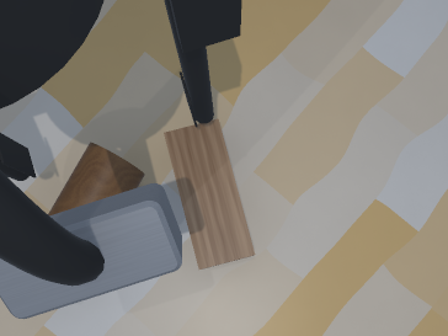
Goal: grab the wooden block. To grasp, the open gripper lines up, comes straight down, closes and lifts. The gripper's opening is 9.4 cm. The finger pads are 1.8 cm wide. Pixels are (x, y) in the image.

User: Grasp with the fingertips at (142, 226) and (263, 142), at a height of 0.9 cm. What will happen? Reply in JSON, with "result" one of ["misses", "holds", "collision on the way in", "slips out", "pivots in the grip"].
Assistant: {"result": "holds"}
